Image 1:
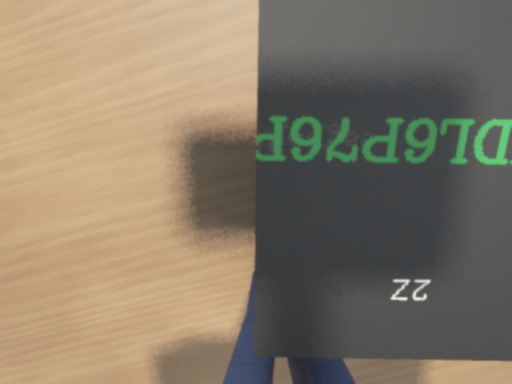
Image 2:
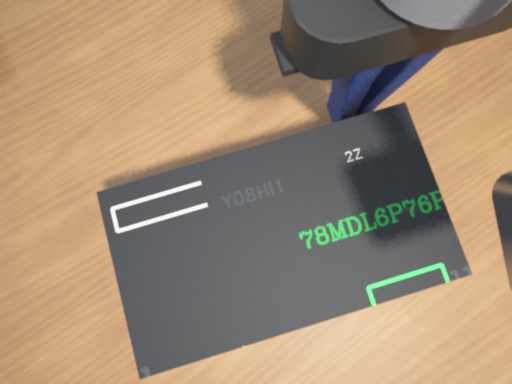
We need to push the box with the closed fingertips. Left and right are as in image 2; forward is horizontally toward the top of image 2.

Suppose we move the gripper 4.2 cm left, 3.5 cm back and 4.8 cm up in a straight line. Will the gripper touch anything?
Yes
